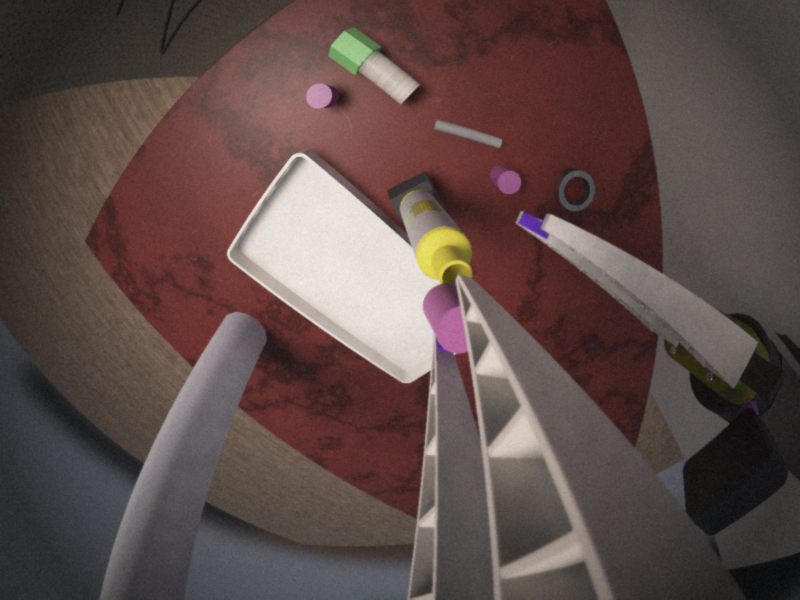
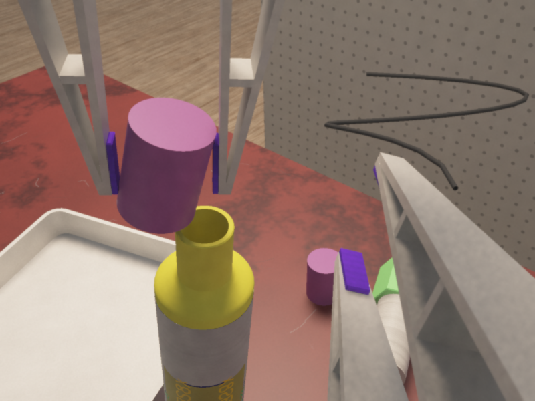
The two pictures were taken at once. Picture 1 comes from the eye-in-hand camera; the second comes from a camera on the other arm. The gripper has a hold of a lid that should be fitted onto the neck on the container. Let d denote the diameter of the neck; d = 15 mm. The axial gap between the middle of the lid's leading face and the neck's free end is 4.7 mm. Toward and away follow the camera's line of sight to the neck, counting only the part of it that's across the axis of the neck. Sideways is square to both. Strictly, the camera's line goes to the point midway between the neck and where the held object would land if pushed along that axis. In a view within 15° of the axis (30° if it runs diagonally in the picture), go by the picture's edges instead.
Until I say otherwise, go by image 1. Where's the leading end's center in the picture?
(444, 304)
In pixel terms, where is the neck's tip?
(456, 276)
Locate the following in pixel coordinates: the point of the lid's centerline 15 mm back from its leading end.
(454, 318)
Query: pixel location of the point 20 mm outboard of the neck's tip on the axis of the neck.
(468, 301)
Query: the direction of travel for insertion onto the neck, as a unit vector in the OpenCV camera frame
[-0.09, -0.53, 0.85]
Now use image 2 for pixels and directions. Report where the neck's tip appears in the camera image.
(204, 225)
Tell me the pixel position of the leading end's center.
(156, 206)
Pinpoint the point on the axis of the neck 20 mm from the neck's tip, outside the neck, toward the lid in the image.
(204, 164)
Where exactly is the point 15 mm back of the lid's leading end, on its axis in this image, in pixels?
(165, 159)
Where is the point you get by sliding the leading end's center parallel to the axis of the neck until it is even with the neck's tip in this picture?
(157, 219)
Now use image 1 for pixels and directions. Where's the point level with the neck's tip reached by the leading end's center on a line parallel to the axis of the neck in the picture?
(442, 298)
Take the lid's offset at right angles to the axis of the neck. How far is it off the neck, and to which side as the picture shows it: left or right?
9 mm to the left
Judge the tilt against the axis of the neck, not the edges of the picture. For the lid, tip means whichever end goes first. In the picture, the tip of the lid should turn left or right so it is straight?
right
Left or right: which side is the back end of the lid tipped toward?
Right
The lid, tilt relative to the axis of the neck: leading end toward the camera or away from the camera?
Away
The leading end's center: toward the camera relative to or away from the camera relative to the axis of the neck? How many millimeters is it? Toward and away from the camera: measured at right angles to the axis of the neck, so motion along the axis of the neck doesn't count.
7 mm away
